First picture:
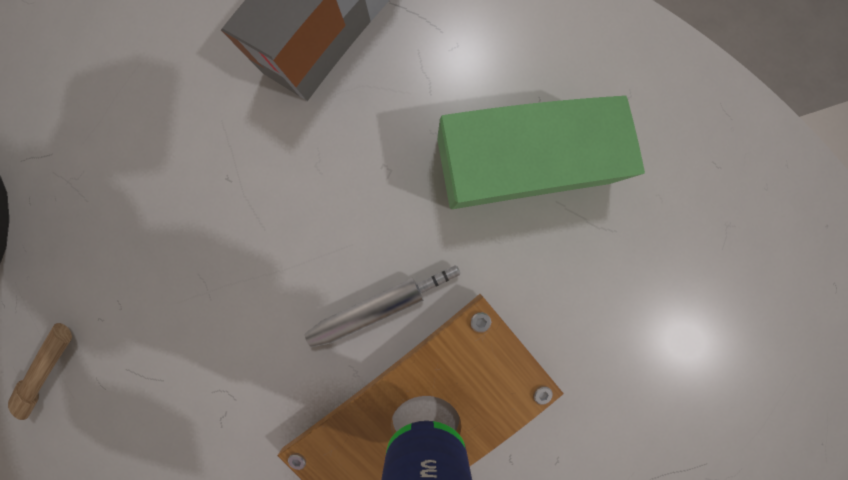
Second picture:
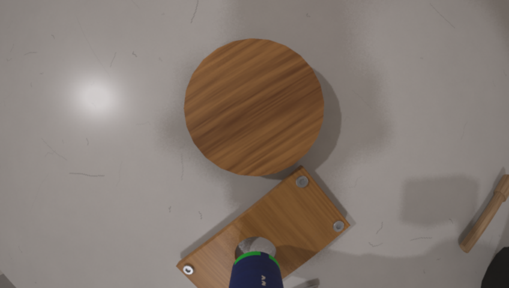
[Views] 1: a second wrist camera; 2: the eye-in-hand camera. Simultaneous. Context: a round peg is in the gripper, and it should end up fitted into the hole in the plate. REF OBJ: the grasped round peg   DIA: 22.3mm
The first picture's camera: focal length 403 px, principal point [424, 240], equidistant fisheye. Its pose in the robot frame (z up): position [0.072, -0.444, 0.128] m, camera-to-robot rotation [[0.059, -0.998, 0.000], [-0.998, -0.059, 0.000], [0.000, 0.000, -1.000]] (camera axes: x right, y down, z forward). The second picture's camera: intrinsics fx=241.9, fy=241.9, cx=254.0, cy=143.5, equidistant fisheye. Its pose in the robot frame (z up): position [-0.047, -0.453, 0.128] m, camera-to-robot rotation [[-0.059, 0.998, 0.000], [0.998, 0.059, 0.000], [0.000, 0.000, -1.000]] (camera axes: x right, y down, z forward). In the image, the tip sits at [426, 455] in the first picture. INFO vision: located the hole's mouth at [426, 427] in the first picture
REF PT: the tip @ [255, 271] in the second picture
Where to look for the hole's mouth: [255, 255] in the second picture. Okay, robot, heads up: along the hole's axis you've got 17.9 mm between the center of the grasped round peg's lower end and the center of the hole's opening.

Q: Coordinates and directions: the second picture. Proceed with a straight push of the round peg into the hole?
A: Yes. It's lined up and straight, so guide it straight in.
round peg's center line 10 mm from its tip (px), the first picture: [426, 473]
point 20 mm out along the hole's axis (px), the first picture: [426, 458]
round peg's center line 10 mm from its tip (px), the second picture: [256, 283]
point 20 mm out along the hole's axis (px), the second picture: [255, 274]
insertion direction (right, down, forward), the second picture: [0.00, 0.00, 1.00]
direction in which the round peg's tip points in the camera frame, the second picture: [0.00, 0.00, 1.00]
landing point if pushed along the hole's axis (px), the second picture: [255, 255]
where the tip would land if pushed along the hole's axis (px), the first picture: [426, 427]

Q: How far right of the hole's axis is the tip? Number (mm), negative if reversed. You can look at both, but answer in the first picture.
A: 0.0

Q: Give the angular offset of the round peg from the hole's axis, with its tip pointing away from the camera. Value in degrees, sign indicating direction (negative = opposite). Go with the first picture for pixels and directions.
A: 0
